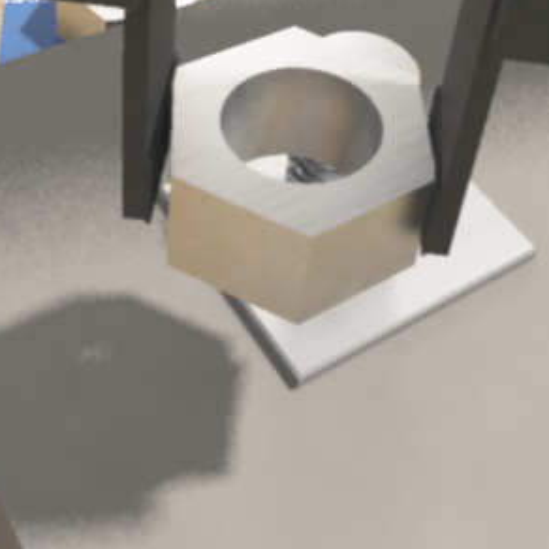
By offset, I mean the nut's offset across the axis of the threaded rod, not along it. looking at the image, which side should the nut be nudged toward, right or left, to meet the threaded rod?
right
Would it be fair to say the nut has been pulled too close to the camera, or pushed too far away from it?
pulled
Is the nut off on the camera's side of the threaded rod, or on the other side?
the camera's side
